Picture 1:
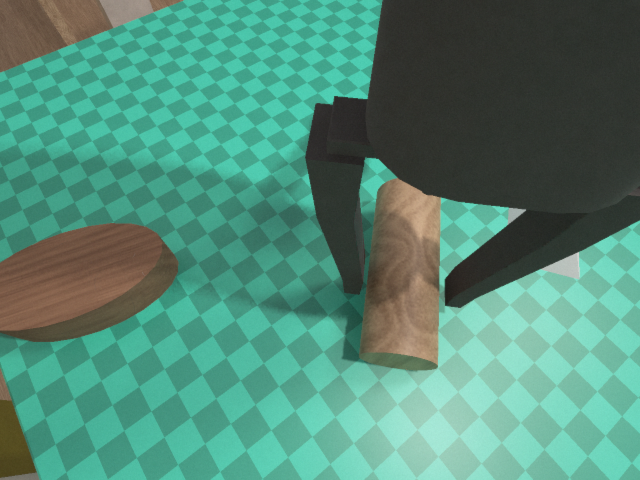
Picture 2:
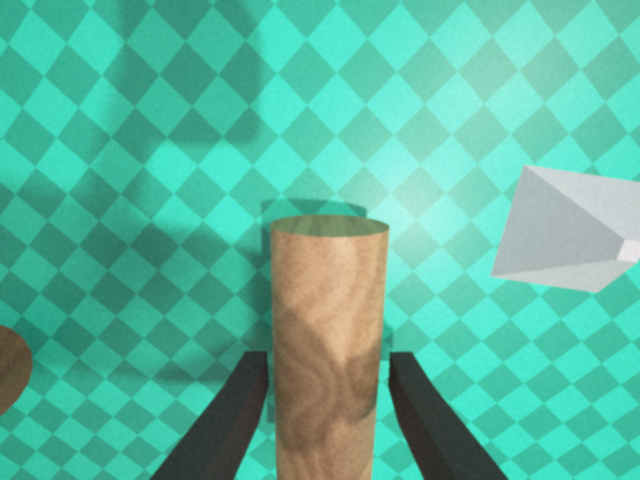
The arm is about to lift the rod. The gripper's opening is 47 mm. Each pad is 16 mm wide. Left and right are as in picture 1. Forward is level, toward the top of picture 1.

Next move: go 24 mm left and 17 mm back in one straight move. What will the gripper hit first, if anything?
The rod
